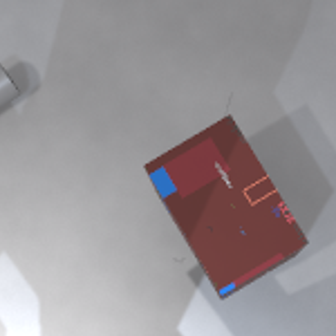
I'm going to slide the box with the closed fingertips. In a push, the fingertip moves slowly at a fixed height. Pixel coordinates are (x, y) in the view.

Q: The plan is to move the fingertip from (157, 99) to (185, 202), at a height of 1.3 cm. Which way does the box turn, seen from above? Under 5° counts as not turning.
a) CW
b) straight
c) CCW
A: c
